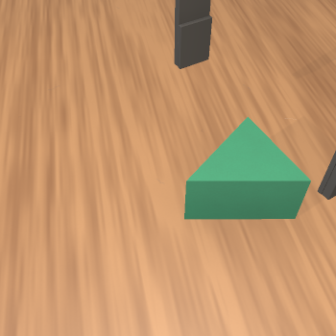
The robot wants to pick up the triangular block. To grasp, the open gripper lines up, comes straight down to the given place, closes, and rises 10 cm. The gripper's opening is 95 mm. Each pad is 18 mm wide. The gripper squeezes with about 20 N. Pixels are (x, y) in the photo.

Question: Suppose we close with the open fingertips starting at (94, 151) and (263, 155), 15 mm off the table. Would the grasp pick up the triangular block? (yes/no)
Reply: no
